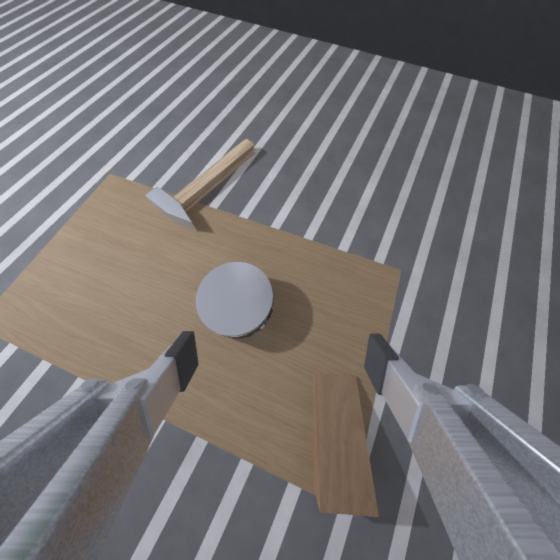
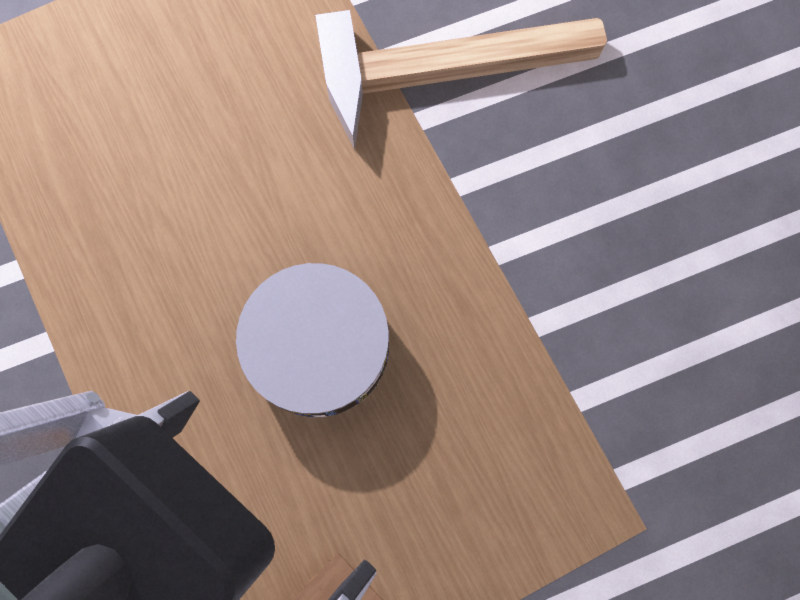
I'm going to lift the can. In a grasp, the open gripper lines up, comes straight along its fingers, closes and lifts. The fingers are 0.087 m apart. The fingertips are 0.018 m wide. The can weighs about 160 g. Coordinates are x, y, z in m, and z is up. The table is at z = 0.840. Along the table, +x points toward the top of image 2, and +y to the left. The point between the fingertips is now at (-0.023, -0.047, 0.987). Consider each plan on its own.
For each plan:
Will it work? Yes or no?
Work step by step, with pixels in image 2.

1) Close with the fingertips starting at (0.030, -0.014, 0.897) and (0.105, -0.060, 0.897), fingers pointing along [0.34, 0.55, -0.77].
Open fingertips: (240, 381) and (330, 244)
Their height above the table: 0.057 m
Way in: clear.
Between the pads: nothing. They close 0.021 m short of it.
Answer: No

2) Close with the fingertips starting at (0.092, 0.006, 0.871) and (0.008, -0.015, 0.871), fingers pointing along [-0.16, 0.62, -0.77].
Open fingertips: (218, 278) and (249, 427)
Their height above the table: 0.031 m
Way in: clear.
The fingers overlap it by 0.013 m from their tips.
They meet a corner or a slope.
That's too steep for friction to hold.
Answer: No
